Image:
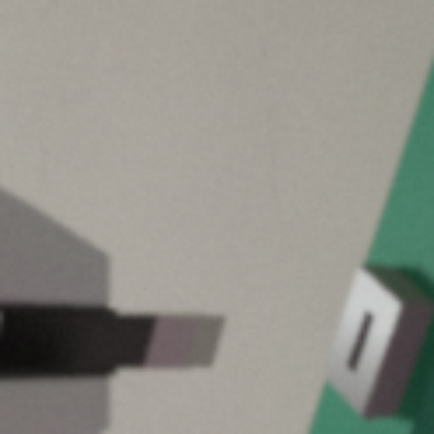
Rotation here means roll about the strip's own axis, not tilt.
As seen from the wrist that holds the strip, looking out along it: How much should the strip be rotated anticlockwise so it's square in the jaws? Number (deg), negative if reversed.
30

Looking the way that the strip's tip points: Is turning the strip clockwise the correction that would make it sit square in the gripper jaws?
no

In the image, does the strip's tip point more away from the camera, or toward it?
away
